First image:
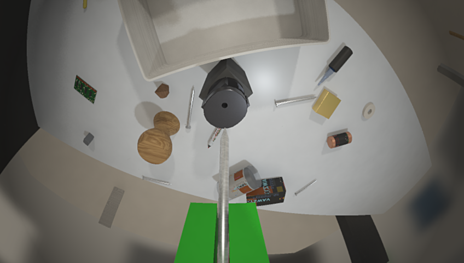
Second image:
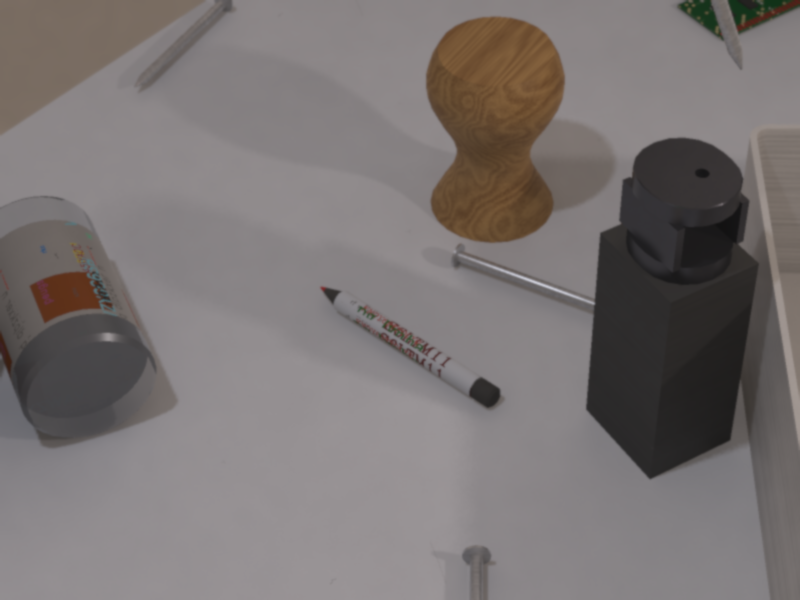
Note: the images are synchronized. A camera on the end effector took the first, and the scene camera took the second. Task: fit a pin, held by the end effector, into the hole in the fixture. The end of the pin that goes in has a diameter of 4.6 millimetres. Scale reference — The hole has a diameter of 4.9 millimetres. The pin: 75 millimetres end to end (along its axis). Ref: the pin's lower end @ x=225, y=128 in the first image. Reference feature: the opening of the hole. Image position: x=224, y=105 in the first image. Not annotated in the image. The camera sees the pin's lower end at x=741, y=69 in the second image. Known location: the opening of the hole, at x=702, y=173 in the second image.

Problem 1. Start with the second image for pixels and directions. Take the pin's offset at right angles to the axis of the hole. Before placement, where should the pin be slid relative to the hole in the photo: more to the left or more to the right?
It should be slid more to the left.
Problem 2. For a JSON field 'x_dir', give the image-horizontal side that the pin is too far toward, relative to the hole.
right
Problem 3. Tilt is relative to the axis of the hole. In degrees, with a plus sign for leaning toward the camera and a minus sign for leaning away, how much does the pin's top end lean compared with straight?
-2.7°
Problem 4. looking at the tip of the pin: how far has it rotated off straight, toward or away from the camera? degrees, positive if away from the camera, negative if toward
-2.7°
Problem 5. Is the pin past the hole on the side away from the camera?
No
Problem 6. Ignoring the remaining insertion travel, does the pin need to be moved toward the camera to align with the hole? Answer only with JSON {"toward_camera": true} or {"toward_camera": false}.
{"toward_camera": false}
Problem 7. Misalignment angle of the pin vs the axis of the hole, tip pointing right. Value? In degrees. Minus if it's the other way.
+21.7
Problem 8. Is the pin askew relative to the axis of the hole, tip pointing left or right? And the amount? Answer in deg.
right, 21.7 degrees
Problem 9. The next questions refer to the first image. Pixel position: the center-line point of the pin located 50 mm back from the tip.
x=223, y=225
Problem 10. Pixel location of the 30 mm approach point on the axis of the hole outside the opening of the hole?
x=224, y=126
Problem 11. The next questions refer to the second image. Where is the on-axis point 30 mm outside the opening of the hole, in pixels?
x=711, y=100
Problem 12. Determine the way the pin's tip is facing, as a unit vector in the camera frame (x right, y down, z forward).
[0.37, 0.75, 0.55]
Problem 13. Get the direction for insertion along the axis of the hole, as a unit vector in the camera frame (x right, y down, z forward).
[0.01, 0.72, 0.69]
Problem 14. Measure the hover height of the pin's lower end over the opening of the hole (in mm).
44.2 mm
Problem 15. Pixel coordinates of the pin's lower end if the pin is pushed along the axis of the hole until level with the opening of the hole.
x=726, y=178
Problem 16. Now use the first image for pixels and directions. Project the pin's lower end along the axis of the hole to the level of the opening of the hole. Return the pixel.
x=225, y=96
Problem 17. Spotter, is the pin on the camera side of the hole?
Yes
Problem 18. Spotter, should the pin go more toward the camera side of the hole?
No
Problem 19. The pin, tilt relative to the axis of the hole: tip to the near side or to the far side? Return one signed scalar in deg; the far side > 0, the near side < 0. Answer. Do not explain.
-21.8
